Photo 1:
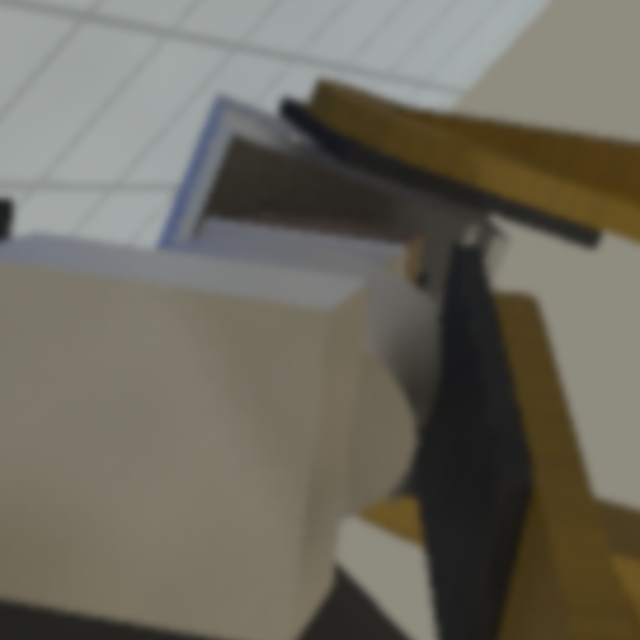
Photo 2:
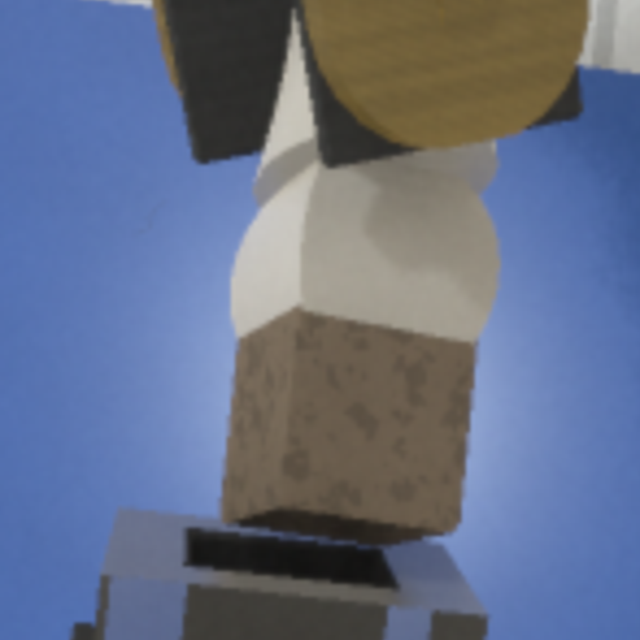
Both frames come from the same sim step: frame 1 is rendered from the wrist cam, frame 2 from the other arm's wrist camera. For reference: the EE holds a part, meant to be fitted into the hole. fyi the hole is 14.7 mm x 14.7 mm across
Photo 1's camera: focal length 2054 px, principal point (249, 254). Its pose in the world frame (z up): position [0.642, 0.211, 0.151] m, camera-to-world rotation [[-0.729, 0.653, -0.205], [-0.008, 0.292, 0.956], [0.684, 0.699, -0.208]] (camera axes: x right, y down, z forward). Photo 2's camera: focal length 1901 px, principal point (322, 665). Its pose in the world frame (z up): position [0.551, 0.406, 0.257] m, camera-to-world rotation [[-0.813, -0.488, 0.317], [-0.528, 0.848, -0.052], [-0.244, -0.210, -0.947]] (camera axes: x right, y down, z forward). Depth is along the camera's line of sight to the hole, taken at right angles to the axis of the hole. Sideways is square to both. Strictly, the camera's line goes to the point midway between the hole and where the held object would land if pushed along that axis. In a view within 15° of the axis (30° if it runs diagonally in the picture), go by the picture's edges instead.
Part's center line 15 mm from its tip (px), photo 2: (354, 337)
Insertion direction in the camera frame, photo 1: [-0.07, -0.22, 0.97]

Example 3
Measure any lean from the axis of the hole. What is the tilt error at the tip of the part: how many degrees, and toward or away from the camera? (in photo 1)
13° away from the camera
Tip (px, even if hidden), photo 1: (335, 299)

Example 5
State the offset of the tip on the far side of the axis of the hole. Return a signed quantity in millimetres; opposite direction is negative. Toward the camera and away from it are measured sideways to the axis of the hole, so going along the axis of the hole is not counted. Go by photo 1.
-2

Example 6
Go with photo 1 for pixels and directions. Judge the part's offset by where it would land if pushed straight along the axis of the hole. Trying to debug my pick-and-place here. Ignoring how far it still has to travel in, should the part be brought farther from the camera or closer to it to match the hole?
Farther

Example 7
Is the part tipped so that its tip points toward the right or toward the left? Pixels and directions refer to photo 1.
Its tip points toward the right.
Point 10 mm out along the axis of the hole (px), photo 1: (327, 353)
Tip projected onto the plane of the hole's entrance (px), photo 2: (330, 562)

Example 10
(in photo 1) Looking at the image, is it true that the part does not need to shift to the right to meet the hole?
Yes

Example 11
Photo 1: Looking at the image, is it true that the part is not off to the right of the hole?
No

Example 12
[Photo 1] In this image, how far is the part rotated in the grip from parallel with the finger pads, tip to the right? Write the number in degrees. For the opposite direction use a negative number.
16
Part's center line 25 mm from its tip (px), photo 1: (280, 338)
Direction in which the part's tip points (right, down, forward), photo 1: [0.21, -0.10, 0.97]
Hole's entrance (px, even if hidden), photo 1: (316, 324)
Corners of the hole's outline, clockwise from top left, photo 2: (193, 529), (374, 549), (391, 587), (192, 565)
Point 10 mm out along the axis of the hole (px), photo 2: (304, 428)

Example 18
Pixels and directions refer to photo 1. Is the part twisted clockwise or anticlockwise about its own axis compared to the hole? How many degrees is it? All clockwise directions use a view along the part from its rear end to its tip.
15° anticlockwise
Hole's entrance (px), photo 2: (288, 557)
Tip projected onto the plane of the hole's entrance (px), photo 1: (332, 292)
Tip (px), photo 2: (335, 528)
